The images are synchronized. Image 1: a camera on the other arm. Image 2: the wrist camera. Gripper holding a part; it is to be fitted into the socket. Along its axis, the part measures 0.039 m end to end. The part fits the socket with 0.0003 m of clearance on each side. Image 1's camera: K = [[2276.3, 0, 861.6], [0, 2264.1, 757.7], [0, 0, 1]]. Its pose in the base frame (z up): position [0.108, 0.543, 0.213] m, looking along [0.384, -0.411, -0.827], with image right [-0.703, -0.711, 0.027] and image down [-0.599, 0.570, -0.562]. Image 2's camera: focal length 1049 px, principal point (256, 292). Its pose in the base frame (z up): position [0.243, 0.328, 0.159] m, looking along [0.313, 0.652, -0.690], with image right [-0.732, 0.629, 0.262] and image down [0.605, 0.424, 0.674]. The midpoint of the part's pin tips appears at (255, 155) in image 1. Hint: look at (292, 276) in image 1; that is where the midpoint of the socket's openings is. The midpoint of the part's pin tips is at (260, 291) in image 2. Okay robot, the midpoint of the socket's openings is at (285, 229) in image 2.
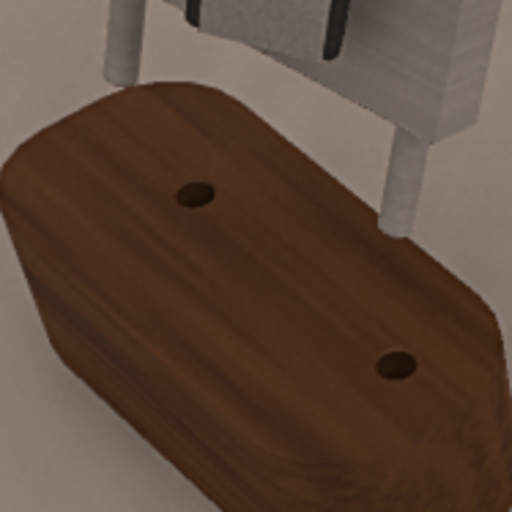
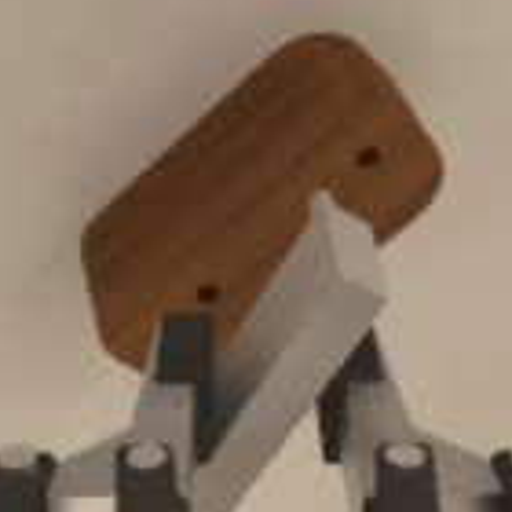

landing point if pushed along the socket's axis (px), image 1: (274, 231)
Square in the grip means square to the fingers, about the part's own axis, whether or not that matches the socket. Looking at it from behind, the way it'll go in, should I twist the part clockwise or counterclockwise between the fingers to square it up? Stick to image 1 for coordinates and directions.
counterclockwise
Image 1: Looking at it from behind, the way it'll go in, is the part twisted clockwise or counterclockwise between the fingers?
clockwise
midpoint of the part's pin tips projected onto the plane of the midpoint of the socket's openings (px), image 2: (243, 248)
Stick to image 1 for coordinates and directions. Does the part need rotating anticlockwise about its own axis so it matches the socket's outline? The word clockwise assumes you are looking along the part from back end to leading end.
no
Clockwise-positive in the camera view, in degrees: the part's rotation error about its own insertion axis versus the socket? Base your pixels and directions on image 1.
-16°
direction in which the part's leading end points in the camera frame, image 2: [-0.02, -0.47, 0.88]
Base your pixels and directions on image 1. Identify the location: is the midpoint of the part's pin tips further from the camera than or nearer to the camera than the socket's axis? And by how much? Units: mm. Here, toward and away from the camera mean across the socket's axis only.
further, 8.1 mm
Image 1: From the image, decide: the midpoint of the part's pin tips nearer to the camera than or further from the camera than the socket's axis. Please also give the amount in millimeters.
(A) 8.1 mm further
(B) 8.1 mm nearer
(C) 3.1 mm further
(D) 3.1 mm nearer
A
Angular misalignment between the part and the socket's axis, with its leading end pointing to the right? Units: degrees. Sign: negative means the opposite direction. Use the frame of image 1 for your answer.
-19
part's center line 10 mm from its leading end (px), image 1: (266, 76)
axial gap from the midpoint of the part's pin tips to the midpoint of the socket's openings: 11.5 mm
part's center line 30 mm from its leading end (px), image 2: (266, 387)
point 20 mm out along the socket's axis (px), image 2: (319, 305)
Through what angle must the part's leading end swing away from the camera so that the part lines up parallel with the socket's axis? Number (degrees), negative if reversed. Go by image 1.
10
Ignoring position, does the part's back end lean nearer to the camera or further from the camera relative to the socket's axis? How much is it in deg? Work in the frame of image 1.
further, 10°
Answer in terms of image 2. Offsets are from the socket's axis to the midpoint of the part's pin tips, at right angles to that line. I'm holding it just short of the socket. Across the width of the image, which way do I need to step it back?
To the right.
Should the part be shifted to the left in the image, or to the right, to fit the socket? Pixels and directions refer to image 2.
It should be shifted to the right.
